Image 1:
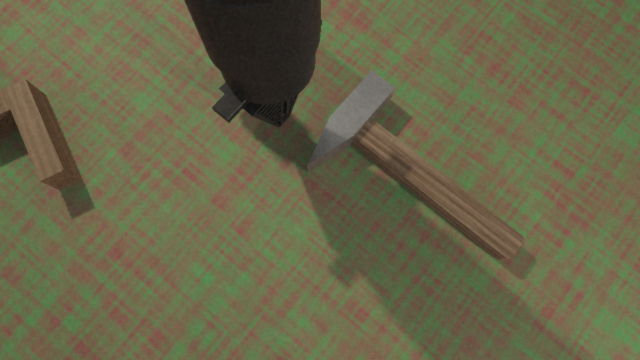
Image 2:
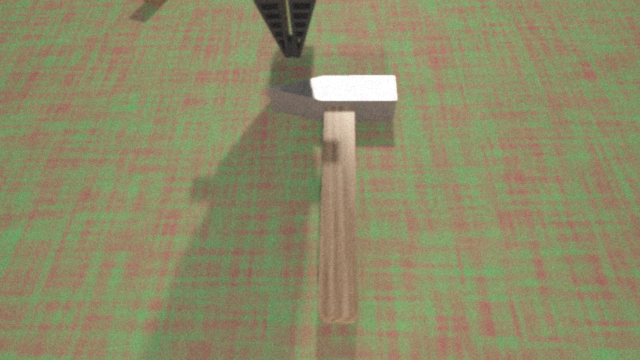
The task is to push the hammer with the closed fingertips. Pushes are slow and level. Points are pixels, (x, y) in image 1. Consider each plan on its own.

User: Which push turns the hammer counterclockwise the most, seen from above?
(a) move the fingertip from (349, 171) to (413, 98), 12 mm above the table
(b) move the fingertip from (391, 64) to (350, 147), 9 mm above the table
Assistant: (a)

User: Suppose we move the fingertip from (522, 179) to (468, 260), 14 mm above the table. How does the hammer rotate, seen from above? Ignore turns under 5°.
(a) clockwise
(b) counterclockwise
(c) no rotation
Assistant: a

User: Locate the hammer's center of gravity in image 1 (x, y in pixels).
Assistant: (360, 124)
